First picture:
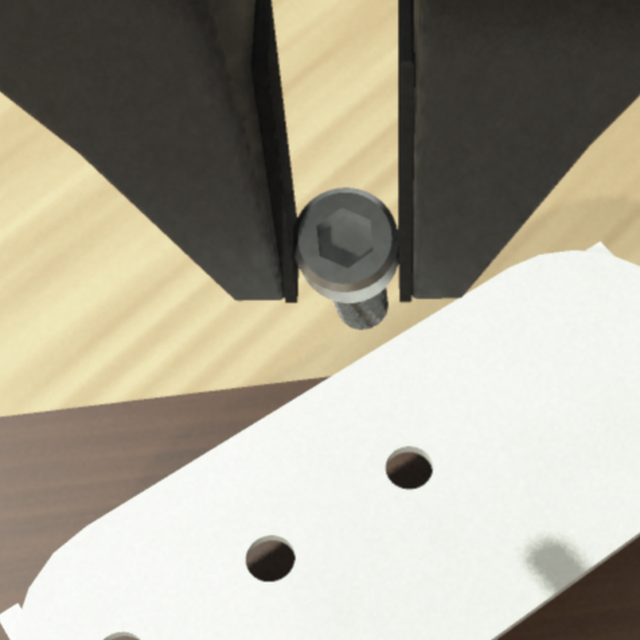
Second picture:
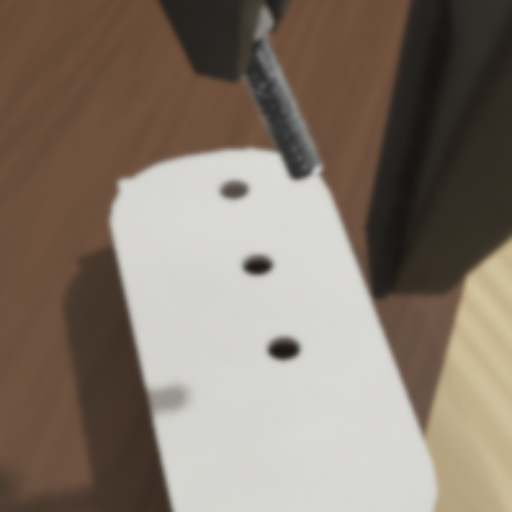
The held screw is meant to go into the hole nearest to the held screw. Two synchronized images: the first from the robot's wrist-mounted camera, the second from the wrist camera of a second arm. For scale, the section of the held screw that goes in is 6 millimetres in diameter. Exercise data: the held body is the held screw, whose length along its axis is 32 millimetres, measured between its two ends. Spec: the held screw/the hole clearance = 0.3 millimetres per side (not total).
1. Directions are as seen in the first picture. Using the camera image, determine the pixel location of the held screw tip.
(362, 304)
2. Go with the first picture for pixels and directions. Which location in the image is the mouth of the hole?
(409, 467)
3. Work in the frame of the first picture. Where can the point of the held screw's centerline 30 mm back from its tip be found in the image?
(346, 243)
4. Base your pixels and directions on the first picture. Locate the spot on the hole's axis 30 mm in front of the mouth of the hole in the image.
(410, 355)
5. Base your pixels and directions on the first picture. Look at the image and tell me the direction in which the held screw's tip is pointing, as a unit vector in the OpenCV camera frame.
[0.02, 0.13, 0.99]
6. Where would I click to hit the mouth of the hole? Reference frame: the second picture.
(283, 348)
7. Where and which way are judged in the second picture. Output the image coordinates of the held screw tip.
(305, 171)
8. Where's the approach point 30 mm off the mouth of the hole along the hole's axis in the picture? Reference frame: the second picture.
(283, 226)
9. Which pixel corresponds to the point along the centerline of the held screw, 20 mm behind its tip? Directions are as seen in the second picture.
(260, 68)
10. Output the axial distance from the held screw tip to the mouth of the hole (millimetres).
38.2 mm
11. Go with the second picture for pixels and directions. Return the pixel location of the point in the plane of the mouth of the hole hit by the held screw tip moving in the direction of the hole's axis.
(303, 331)
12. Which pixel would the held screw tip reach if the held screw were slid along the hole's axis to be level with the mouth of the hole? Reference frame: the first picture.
(370, 456)
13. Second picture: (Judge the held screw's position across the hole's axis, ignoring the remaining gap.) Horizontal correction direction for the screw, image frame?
left
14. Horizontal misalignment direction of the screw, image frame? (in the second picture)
right
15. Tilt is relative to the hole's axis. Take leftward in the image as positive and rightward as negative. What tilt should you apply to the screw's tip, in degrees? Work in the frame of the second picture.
21°
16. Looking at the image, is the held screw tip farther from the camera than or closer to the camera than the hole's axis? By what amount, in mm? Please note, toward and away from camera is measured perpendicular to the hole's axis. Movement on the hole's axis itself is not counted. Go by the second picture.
farther, 4.4 mm
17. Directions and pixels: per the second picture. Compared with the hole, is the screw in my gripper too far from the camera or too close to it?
It's too far from the camera.
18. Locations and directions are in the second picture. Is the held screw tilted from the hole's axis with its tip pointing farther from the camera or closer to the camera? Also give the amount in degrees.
closer, 10 degrees
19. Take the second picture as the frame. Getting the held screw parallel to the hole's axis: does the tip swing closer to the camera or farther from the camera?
farther
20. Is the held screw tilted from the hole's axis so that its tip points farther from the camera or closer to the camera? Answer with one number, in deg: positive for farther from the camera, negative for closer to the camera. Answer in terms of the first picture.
+23
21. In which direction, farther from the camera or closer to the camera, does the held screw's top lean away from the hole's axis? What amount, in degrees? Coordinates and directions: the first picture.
closer, 23 degrees
